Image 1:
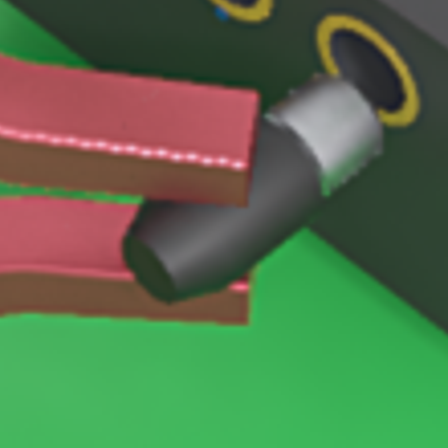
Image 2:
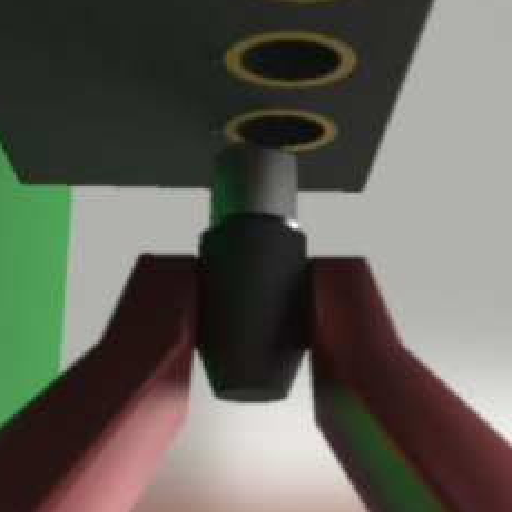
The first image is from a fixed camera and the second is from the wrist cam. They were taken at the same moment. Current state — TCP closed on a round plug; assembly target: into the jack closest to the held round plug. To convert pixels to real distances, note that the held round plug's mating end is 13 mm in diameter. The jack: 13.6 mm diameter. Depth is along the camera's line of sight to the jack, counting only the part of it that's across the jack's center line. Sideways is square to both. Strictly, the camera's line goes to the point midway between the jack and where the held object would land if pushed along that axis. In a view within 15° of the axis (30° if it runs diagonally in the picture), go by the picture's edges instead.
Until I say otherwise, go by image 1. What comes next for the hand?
Tilt the round plug's rear end 2° down in the image, pivoting on its tip. Shift the round plug 2.6 mm up in the image and 3.0 mm closer to the camera. Then push it straight in.

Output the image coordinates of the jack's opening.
[367, 70]

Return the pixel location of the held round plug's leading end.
[356, 106]

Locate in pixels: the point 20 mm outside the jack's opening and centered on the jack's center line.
[262, 159]

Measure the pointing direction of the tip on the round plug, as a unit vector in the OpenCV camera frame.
[0.74, -0.50, 0.45]

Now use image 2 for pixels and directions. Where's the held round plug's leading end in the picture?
[254, 151]

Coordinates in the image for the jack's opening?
[280, 131]

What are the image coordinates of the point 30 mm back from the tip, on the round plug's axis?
[251, 344]

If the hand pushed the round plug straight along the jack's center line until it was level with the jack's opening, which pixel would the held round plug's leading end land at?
[254, 132]

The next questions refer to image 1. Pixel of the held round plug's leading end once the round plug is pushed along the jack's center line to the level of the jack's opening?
[372, 93]
